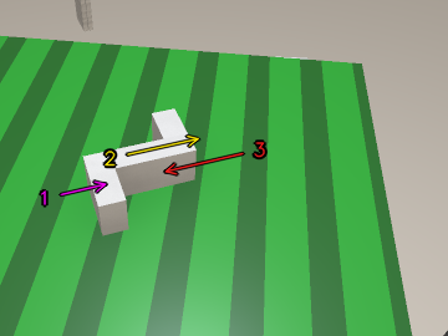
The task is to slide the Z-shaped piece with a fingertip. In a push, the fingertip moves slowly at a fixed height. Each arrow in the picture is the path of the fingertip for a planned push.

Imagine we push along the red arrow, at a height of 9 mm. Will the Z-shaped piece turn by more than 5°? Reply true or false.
false
